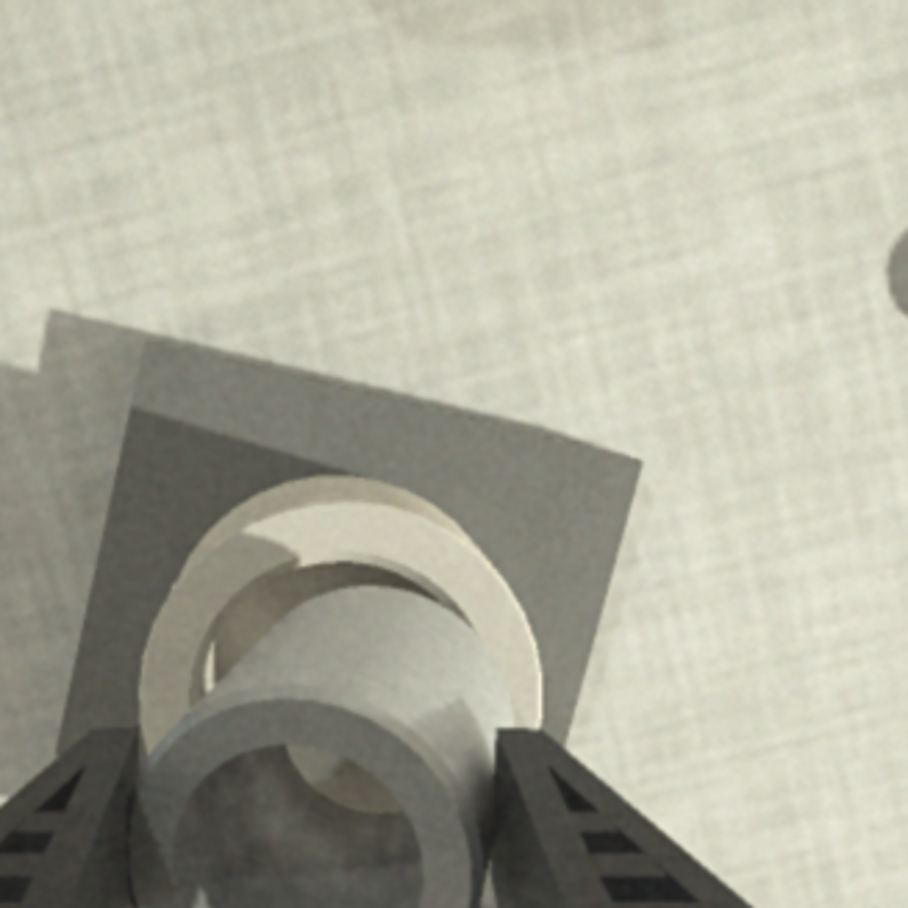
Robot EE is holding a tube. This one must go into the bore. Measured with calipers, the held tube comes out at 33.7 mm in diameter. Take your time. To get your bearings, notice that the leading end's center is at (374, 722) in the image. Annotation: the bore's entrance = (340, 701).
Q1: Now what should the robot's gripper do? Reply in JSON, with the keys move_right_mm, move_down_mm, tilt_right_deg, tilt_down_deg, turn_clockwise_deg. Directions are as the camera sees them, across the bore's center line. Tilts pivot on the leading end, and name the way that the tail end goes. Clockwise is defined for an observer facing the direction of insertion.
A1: {"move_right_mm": -3.8, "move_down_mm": -0.2, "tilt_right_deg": 11, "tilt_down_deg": -2, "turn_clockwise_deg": 0}
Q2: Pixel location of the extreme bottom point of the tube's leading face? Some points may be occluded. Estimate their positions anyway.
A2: (373, 853)
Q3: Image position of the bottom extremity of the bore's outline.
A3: (340, 836)
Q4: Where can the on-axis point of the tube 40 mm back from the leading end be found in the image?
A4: (308, 843)
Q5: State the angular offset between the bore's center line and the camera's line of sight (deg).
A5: 15°
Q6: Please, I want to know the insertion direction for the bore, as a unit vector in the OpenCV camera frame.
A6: [-0.01, -0.15, 0.99]
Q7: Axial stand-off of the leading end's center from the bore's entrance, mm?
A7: Can't tell exactly when looking along the axis: roughly 3 to 22 mm. A look from the side would settle it.
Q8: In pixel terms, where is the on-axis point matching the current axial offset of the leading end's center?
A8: (342, 720)
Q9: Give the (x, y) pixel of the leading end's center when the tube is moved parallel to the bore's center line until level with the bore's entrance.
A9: (370, 703)
